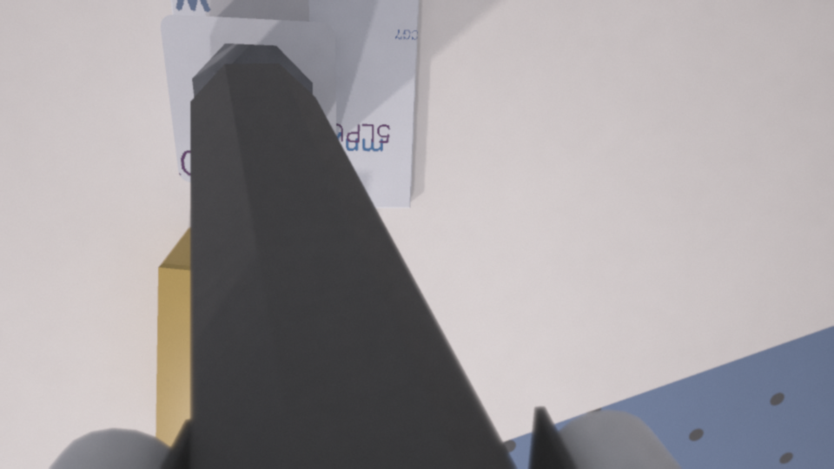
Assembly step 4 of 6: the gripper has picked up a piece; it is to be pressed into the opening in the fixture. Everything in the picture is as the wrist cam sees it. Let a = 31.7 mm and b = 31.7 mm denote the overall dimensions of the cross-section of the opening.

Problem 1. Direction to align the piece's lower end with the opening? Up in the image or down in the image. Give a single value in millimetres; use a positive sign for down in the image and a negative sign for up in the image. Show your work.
Tip at (257, 122), opening at (254, 105)
Gap along the axis ≈ 7.9 mm
Pushed straight in, it lands at (261, 118)
Its miss has a component of 13.3 px down in the image
Scale that way ≈ 3.67 px/mm
Offset = 13.3 / 3.67 = 3.6 mm
Final answer: -3.6
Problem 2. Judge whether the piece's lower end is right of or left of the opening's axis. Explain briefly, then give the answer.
Tip at (257, 122), opening at (254, 105)
Gap along the axis ≈ 7.9 mm
Pushed straight in, it lands at (261, 118)
Its miss has a component of 5.1 px right
Scale that way ≈ 3.7 px/mm
Offset = 5.1 / 3.7 = 1.4 mm
Final answer: right
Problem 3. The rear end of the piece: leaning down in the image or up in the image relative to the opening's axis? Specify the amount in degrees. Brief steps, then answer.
Tip at (257, 122)
50 mm back along its center line: (283, 222)
If it were straight, that would be at (218, 167)
The difference has a component of 62.0 px down in the image
At about 5.25 px/mm, that's 62.0 / 5.25 = 11.8 mm
Its rear end leans asin(11.8 / 50) = 14° that way, so its tip points up in the image
Final answer: 14° down
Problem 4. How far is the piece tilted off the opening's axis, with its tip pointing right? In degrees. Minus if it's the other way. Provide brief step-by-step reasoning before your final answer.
Tip at (257, 122)
50 mm back along its center line: (283, 222)
If it were straight, that would be at (218, 167)
The difference has a component of 56.2 px right
At about 5.63 px/mm, that's 56.2 / 5.63 = 10.0 mm
Its rear end leans asin(10.0 / 50) = 12° that way, so its tip points left
Final answer: -12
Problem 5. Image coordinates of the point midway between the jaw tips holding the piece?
(371, 464)
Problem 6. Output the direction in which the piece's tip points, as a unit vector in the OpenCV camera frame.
[-0.34, -0.55, 0.76]
